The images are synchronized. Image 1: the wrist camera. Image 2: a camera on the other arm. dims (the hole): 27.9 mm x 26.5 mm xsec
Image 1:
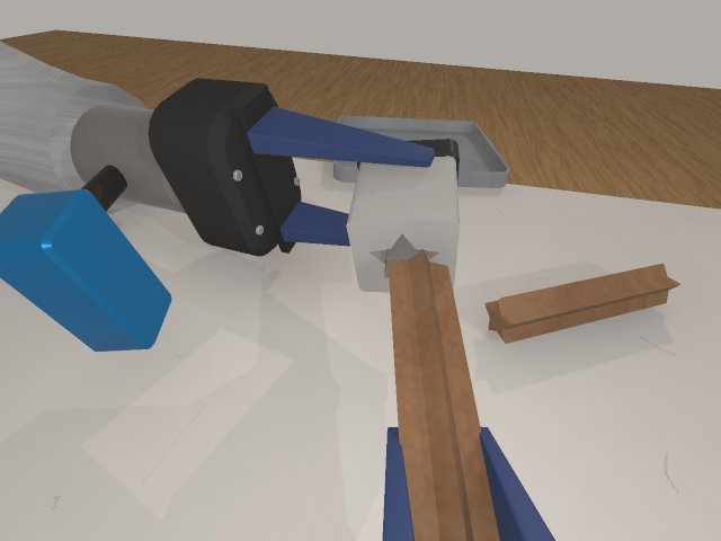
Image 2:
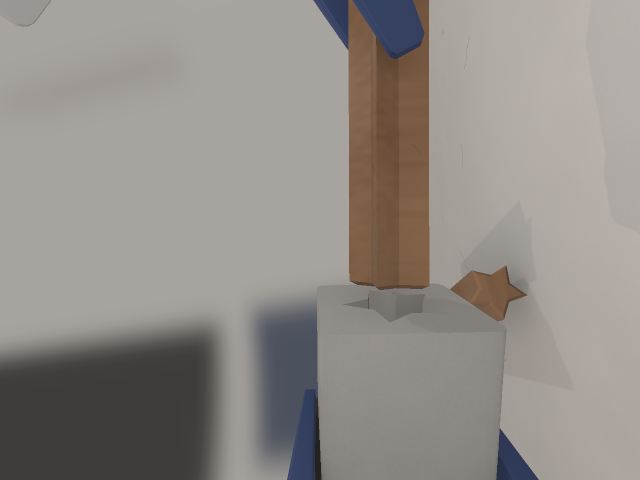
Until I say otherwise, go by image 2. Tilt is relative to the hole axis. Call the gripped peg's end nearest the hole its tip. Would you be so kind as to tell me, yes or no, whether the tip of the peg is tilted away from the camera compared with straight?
No

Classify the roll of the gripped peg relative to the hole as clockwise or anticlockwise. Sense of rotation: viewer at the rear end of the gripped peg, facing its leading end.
Clockwise

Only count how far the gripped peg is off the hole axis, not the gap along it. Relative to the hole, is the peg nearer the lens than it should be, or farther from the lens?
Farther

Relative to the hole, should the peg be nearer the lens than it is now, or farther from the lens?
Nearer

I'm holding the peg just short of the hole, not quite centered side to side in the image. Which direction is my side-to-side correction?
Rightward.
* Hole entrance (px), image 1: (403, 260)
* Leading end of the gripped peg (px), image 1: (415, 268)
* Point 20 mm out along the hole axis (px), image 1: (400, 300)
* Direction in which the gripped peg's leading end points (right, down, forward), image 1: [0.00, -0.76, 0.65]
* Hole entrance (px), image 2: (394, 303)
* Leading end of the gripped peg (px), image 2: (390, 285)
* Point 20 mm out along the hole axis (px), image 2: (395, 232)
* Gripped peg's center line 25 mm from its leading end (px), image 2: (390, 200)
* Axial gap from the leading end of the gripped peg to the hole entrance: 3.9 mm
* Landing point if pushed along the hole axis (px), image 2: (390, 298)
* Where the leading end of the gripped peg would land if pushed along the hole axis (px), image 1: (416, 260)

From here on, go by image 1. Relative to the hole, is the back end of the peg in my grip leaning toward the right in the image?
Yes

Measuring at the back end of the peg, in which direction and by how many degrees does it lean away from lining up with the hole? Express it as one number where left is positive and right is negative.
-7°
